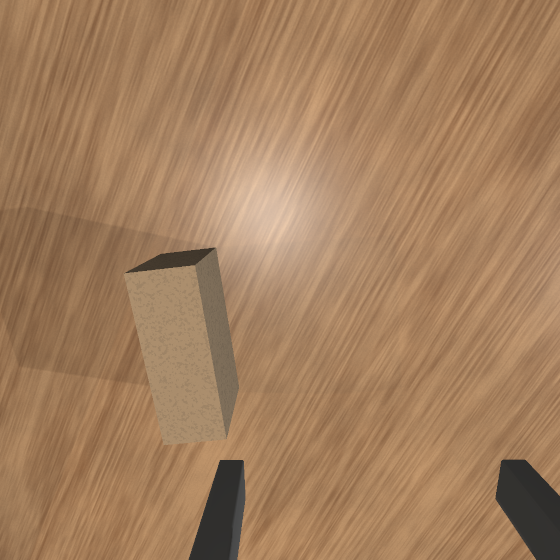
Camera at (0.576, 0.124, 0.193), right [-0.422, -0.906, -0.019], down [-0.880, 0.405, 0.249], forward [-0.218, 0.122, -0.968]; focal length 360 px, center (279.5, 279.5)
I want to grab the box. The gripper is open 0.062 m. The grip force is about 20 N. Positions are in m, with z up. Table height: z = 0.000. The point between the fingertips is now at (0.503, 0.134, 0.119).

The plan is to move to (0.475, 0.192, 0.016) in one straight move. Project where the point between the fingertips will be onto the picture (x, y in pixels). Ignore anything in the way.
(251, 408)

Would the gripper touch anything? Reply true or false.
true
